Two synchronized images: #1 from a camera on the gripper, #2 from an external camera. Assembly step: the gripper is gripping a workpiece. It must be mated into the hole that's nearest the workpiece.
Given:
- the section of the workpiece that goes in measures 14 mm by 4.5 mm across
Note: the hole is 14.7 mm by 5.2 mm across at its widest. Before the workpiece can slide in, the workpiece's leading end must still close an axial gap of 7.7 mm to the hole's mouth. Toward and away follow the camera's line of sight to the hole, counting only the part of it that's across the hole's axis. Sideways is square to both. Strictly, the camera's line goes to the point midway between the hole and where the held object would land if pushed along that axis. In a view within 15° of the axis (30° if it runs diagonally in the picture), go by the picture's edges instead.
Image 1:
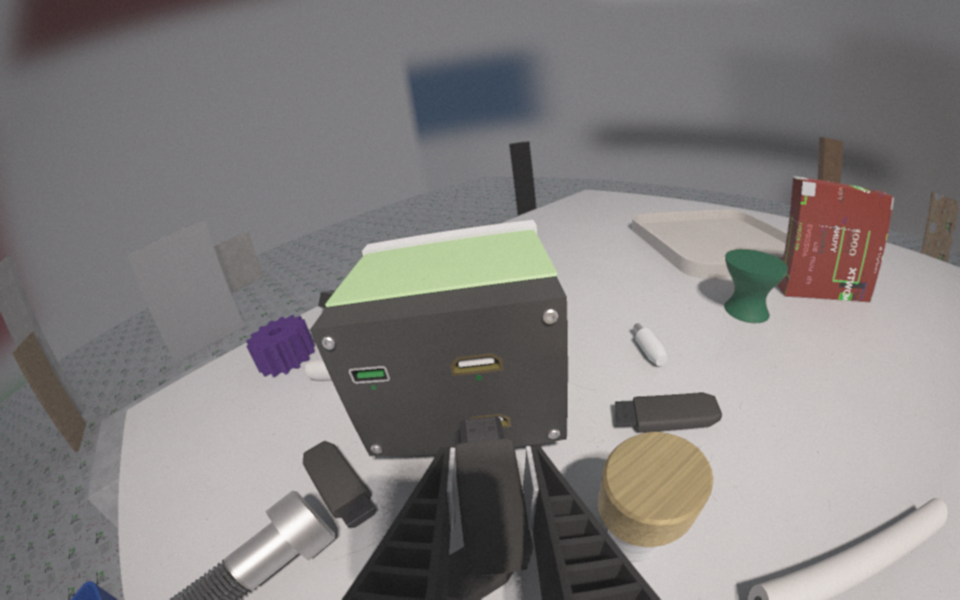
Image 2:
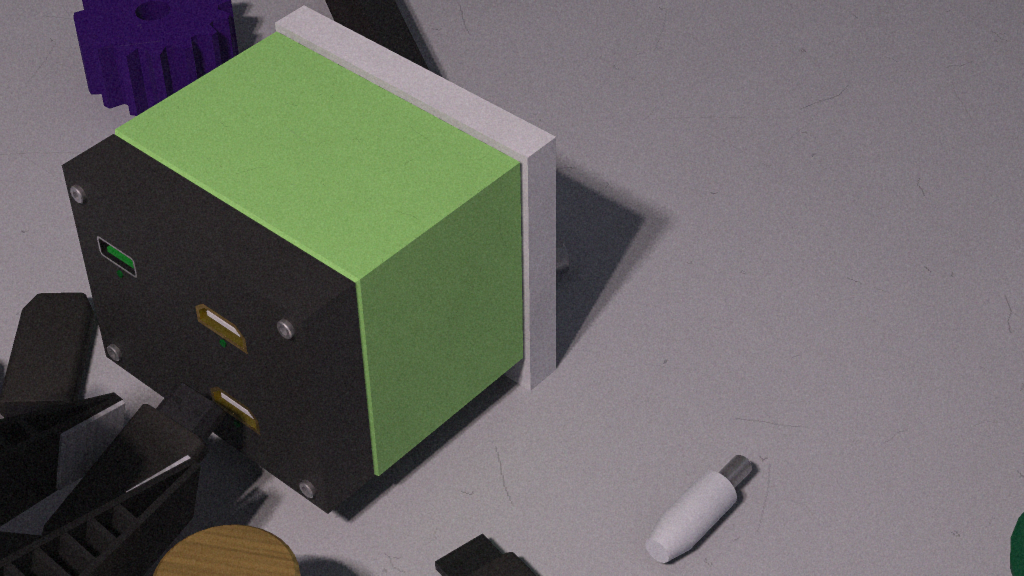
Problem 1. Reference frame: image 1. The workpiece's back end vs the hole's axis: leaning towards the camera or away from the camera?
away

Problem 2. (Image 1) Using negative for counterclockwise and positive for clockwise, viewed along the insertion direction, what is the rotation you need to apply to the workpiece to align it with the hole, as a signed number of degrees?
-8°

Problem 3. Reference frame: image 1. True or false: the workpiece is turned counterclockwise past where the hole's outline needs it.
False

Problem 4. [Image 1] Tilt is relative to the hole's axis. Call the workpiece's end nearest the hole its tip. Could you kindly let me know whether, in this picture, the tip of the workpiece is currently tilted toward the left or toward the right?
The tip is tilted toward the left.

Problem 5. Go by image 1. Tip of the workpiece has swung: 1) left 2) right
1

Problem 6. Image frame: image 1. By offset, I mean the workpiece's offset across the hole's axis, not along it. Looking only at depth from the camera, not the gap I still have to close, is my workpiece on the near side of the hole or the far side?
It's on the near side.

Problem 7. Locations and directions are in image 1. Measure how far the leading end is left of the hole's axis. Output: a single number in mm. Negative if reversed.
2.5

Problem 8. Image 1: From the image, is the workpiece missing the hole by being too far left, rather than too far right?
Yes
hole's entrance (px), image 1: (487, 422)
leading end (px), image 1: (480, 420)
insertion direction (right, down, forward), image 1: [-0.01, -0.45, 0.89]
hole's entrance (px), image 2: (234, 407)
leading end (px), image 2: (201, 396)
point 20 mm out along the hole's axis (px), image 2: (171, 455)
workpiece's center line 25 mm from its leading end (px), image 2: (133, 480)
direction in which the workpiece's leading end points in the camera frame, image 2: [0.57, -0.75, 0.33]
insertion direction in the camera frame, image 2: [0.66, -0.52, 0.55]
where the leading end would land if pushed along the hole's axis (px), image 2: (226, 378)
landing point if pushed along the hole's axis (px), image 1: (479, 404)
